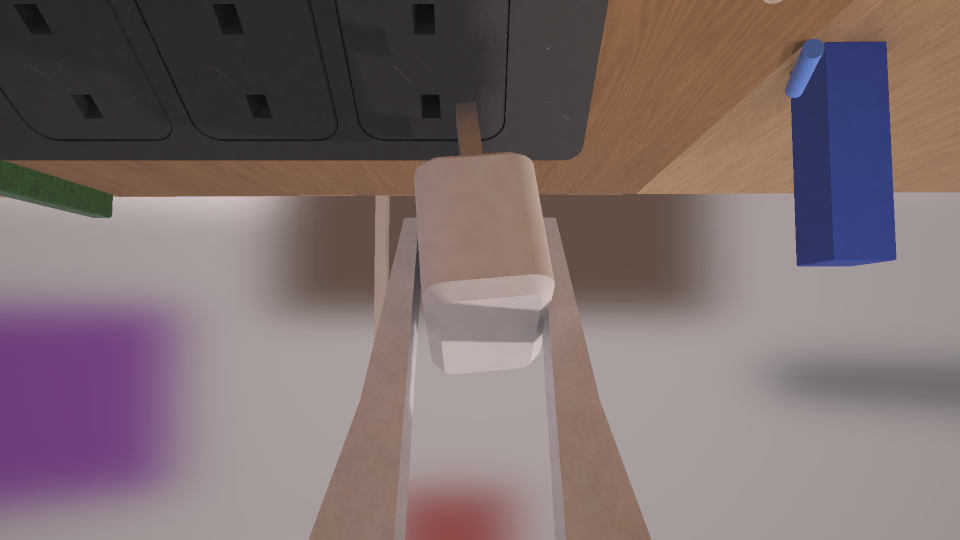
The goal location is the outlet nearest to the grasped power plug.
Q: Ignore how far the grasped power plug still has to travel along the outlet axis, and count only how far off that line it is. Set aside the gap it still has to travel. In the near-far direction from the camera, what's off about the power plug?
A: It's too far from the camera.

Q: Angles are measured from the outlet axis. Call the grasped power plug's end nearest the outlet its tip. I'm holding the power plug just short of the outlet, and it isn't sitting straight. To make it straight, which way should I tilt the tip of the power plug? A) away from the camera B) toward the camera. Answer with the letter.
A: A

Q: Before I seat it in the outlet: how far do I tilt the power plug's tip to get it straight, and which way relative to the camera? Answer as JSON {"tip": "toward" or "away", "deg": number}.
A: {"tip": "away", "deg": 6}

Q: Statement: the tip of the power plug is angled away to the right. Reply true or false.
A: false

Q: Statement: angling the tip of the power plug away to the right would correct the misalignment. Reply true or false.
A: true

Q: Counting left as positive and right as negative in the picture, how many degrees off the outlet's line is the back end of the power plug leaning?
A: -6°

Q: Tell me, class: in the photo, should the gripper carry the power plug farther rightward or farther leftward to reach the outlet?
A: It should carry it farther leftward.

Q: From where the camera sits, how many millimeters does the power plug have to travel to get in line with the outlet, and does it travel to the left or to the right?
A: 9.2 mm, to the left
